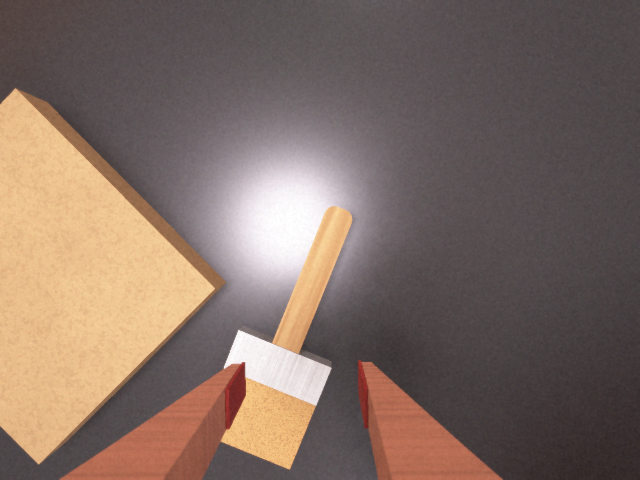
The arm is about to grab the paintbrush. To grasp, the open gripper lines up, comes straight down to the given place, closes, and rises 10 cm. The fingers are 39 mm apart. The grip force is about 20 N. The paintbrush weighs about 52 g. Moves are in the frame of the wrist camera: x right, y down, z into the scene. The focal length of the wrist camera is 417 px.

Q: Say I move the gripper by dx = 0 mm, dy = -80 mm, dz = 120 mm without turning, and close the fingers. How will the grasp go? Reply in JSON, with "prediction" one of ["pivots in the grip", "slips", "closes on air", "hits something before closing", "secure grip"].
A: {"prediction": "closes on air"}

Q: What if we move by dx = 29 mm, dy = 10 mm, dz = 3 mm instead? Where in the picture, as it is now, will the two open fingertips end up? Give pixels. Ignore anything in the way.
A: (327, 402) and (437, 401)

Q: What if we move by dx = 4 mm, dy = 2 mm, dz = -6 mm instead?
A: (253, 389) and (370, 388)

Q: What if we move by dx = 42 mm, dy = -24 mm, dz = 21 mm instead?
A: (360, 300) and (459, 298)

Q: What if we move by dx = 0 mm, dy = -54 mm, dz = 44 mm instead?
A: (263, 227) and (349, 225)
